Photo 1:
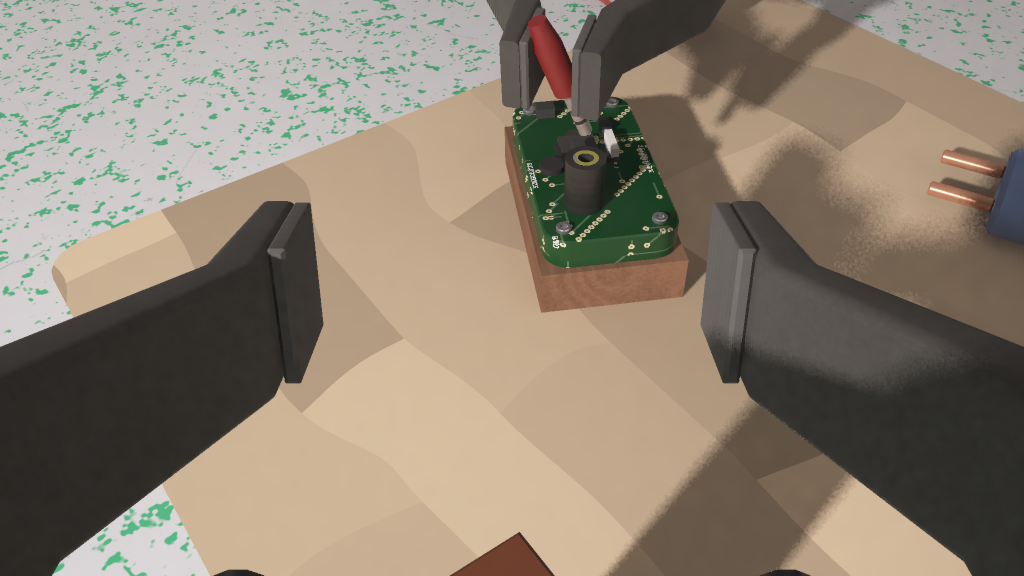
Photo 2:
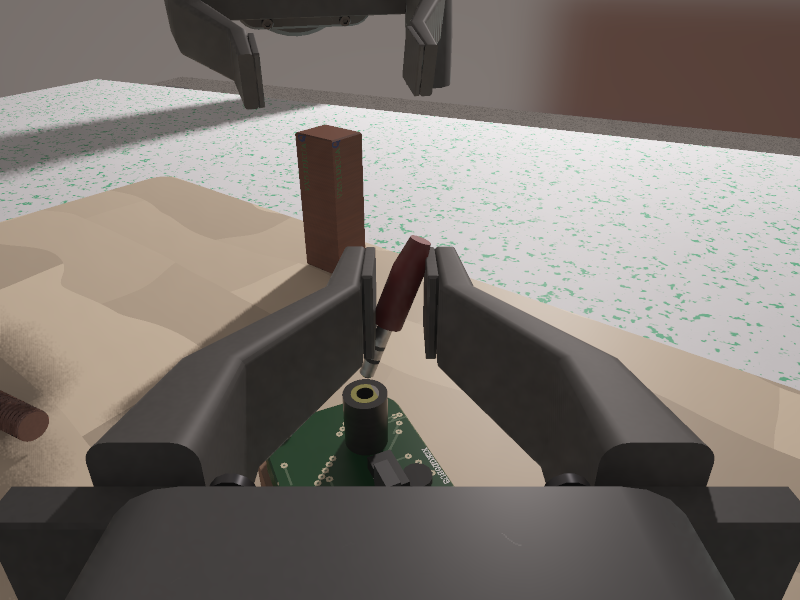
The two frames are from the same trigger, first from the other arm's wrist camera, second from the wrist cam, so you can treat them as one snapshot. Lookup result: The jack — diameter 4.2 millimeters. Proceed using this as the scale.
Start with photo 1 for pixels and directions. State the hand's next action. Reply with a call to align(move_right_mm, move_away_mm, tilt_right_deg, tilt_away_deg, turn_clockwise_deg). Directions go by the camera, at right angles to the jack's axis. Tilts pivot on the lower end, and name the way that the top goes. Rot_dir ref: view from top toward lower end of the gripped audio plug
align(0.2, -1.5, 22, 4, 0)
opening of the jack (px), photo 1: (585, 157)
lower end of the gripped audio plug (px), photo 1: (586, 132)
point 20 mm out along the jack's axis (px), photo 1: (589, 90)
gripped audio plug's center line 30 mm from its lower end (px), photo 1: (543, 36)
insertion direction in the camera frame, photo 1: [0.01, 0.72, 0.69]
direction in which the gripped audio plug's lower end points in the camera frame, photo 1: [0.39, 0.64, 0.66]
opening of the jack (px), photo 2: (364, 393)
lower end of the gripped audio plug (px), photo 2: (365, 375)
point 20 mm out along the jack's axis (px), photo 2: (362, 323)
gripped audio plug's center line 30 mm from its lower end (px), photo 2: (413, 258)
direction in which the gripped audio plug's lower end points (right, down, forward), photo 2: [-0.35, 0.86, 0.36]
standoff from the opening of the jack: 6.7 mm
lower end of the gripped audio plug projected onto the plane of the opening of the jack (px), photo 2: (366, 397)
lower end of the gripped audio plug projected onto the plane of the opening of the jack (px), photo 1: (585, 154)

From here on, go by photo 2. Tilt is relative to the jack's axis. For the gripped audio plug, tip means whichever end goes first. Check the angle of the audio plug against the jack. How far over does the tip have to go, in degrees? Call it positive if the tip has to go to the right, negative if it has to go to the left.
+21°

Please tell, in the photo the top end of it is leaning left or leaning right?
right
